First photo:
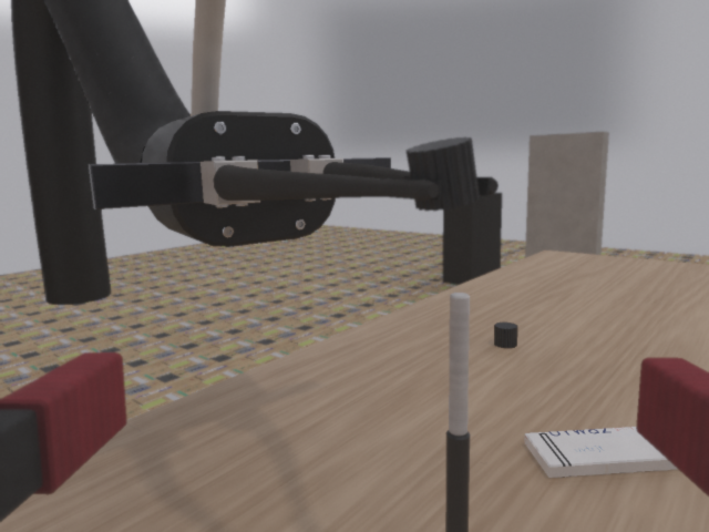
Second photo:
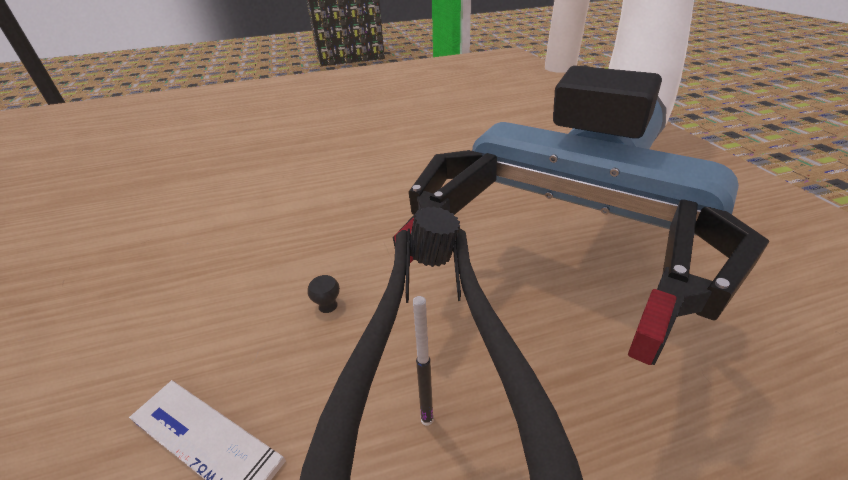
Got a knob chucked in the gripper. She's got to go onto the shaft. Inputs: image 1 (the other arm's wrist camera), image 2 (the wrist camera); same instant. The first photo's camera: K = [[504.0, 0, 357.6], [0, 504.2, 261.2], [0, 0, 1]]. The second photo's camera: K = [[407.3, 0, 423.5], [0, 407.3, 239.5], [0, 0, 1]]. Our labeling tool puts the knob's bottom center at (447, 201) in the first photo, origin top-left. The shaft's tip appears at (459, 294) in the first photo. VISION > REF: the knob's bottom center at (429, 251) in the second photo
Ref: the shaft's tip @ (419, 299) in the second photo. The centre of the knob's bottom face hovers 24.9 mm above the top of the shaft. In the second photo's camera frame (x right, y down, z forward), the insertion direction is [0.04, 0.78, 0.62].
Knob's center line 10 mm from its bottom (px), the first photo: (441, 162)
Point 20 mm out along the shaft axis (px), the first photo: (460, 219)
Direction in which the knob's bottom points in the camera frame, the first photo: [0.20, 0.93, 0.31]
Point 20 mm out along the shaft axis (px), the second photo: (416, 262)
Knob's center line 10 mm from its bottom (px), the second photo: (435, 230)
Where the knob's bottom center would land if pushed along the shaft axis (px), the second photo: (431, 299)
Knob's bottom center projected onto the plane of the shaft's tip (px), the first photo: (446, 297)
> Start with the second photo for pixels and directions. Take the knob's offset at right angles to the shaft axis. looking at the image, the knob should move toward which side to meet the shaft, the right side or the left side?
the left side
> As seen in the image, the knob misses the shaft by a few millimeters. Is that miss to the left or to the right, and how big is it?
To the right, 5 mm
